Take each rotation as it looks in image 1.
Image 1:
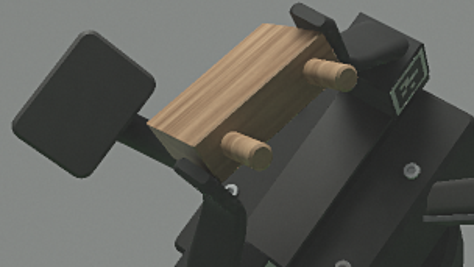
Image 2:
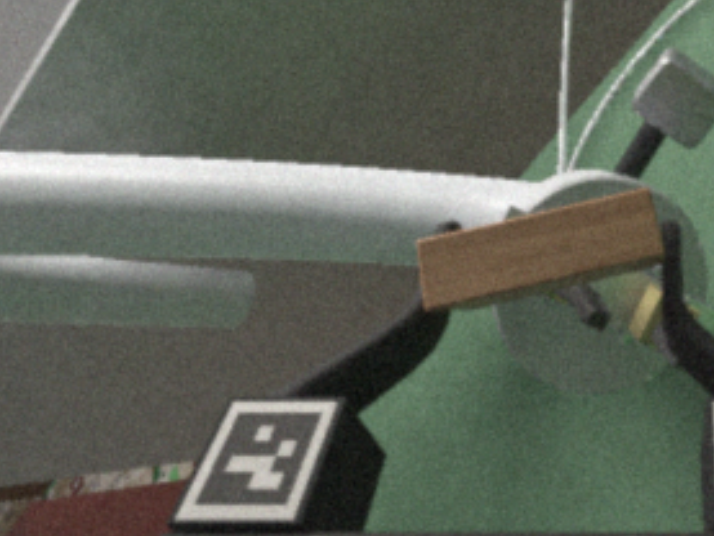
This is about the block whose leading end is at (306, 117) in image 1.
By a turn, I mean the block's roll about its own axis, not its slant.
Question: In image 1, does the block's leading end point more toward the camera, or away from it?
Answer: Toward

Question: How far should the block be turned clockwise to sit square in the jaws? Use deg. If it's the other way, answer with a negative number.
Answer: -13.2
